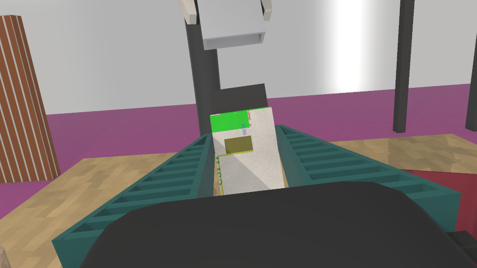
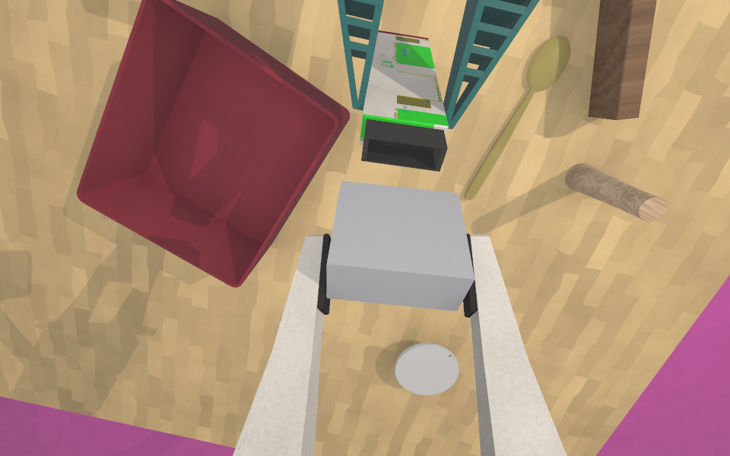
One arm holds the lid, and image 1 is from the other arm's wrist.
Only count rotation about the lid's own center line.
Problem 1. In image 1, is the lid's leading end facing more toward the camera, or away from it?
toward
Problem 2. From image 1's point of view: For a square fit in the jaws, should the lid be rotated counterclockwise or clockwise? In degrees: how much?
clockwise, 9 degrees
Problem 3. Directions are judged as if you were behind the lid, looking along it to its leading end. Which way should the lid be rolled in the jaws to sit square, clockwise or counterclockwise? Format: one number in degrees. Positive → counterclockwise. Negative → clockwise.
+9
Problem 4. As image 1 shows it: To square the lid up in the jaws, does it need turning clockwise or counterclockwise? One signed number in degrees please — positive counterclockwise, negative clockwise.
-9
